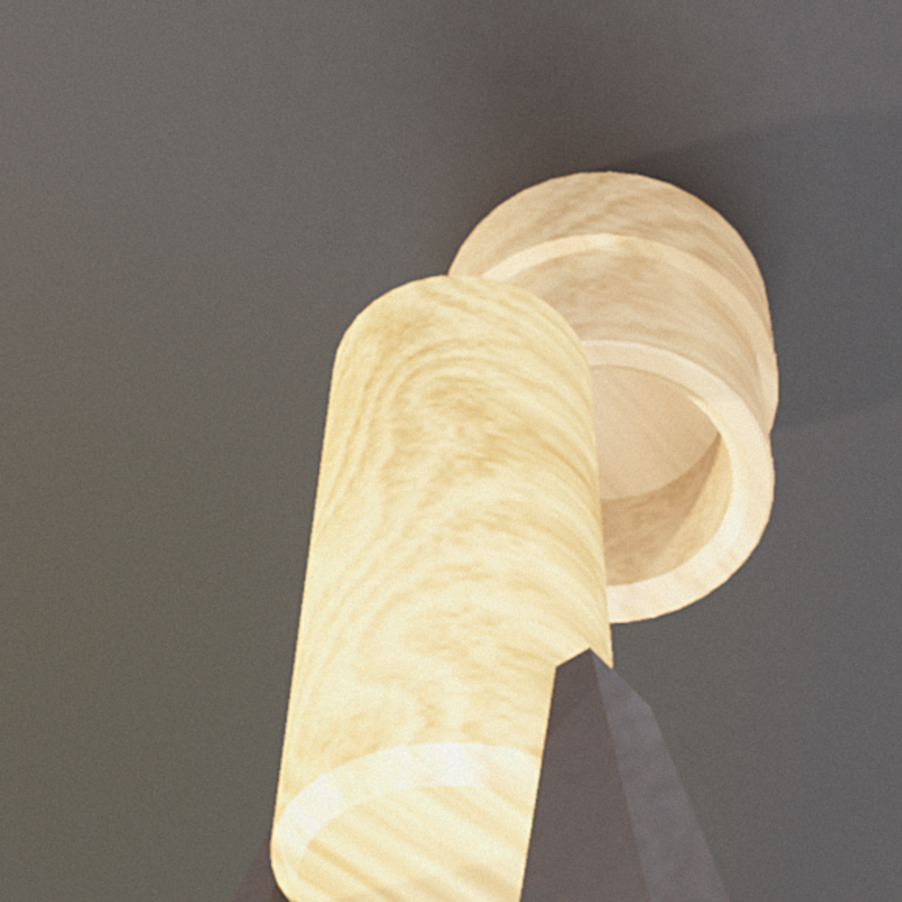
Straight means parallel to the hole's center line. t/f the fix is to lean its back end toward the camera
true
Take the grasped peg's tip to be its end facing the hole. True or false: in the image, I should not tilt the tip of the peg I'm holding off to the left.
True
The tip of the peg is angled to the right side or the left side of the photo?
It is angled to the left side.
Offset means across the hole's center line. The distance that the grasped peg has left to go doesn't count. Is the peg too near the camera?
Yes
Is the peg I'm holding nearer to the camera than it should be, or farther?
It's nearer than it should be.
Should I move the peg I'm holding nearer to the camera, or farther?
I should move it farther.
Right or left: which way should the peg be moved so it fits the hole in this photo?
right
